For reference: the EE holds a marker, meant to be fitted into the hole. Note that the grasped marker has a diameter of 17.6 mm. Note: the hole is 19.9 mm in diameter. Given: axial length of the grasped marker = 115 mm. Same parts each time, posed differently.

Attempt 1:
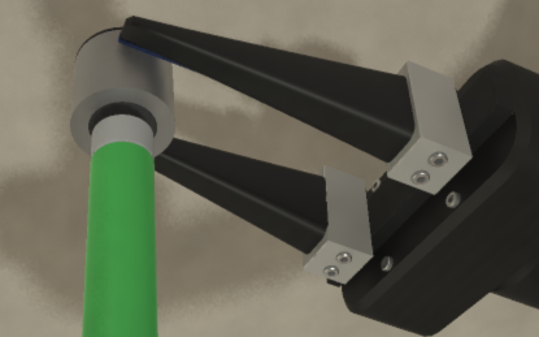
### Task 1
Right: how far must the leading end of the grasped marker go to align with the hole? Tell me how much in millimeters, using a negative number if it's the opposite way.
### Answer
0.0
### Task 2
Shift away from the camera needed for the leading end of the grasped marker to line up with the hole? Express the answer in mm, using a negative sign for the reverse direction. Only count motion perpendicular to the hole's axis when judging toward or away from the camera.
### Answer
0.0
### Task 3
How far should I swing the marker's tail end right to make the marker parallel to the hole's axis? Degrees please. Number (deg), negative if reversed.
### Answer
0
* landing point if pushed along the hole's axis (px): (122, 127)

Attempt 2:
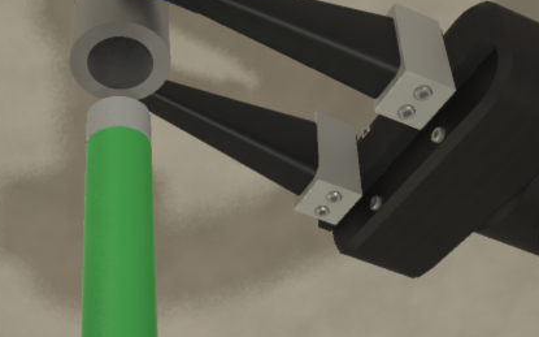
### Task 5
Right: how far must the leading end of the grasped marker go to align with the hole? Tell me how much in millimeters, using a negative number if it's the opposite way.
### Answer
+0.2
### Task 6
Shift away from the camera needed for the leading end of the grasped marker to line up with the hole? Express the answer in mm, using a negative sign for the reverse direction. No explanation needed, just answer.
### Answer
+2.3
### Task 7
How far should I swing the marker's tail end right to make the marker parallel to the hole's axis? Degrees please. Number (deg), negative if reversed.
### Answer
-1
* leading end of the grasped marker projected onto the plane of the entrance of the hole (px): (119, 57)

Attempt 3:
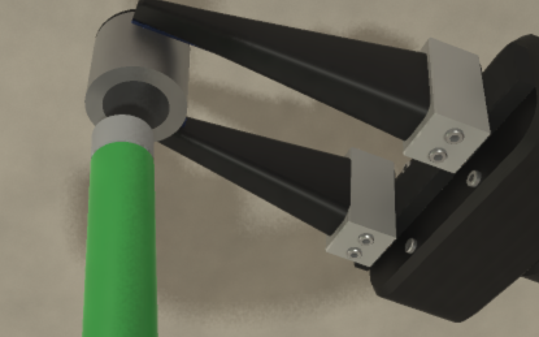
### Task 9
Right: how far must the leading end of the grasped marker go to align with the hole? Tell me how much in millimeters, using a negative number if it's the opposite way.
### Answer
+2.9
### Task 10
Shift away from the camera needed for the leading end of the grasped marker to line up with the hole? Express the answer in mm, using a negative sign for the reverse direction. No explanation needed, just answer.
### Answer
-0.7
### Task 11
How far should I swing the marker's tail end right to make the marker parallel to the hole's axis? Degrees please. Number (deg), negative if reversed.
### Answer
-4
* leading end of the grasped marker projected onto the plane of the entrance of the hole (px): (126, 107)

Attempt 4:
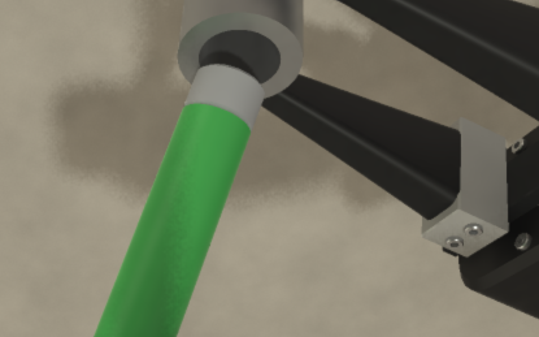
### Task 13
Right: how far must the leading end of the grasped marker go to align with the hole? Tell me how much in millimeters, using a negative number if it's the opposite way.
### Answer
+1.5
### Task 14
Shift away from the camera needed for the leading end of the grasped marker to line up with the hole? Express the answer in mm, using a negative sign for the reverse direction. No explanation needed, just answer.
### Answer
-4.4
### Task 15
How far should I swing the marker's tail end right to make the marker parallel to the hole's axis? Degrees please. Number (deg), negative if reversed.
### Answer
+15
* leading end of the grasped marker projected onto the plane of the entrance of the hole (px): (232, 72)
